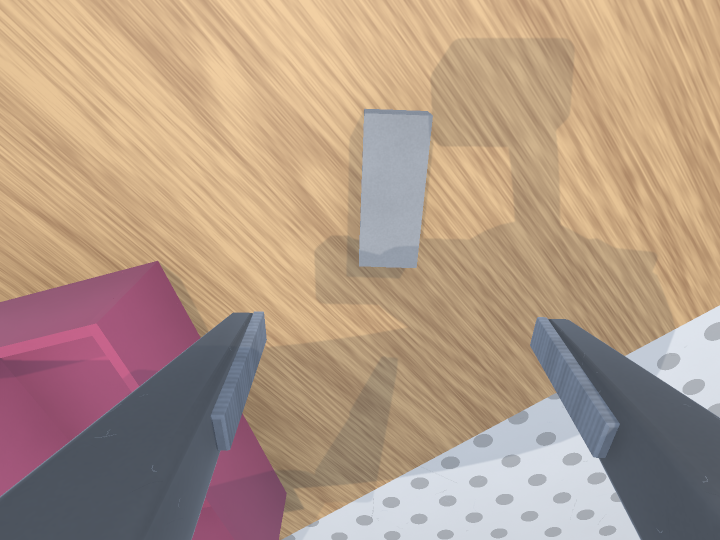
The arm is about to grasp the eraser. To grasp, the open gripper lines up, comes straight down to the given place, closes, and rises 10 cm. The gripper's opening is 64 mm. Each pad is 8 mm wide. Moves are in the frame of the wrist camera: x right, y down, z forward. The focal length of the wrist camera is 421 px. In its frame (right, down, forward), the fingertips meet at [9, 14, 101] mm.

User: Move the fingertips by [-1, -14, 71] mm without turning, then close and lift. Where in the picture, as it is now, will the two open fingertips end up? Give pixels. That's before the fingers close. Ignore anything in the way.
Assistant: [302, 268] and [458, 271]

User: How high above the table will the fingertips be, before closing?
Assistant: 5 mm

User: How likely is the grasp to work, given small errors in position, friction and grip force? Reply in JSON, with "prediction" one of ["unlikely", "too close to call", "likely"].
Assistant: {"prediction": "unlikely"}

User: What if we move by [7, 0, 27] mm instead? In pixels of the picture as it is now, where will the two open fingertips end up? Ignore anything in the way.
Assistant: [309, 313] and [519, 317]

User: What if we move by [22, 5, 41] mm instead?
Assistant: [358, 323] and [547, 327]
